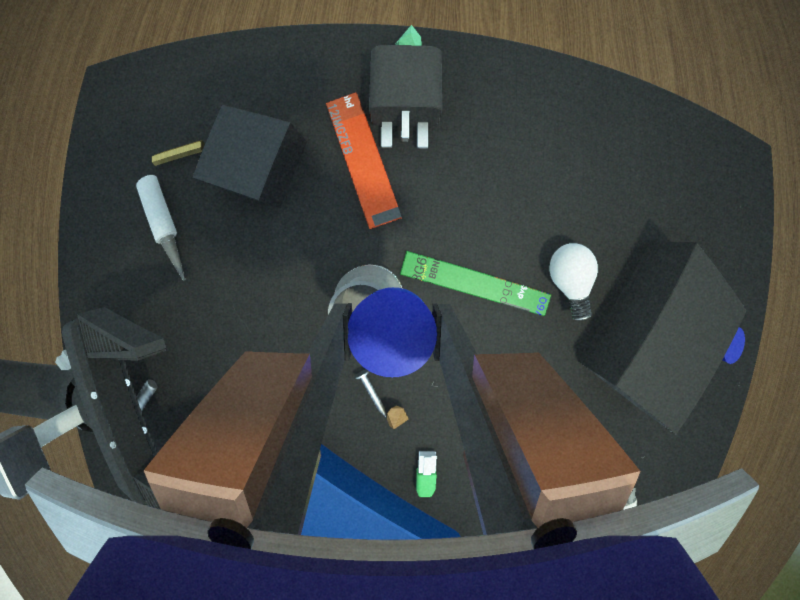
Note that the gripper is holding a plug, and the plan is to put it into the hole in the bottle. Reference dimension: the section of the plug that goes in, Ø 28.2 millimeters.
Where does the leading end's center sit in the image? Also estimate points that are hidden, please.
(394, 316)
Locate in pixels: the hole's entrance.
(361, 314)
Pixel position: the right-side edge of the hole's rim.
(391, 314)
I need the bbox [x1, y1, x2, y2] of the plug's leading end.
[366, 287, 423, 344]
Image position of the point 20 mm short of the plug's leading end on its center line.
(393, 326)
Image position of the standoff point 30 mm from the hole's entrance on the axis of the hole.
(353, 328)
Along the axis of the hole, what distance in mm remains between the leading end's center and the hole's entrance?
Hard to tell from nearly end-on: about 8 to 27 mm. A look from the side would help.
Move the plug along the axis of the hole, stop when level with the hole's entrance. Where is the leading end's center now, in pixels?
(395, 309)
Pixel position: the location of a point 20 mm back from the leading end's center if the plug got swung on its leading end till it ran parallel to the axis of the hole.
(394, 326)
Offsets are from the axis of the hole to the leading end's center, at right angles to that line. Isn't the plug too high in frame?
Yes
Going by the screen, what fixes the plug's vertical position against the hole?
Bring it lower
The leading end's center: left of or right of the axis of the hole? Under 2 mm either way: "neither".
right
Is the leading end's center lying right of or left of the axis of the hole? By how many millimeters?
16 mm right
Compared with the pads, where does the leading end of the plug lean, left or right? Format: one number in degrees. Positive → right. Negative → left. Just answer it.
2
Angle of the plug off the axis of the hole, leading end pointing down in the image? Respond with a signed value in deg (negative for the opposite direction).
0
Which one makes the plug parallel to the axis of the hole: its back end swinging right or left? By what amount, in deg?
1° right
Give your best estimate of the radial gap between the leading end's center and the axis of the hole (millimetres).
16
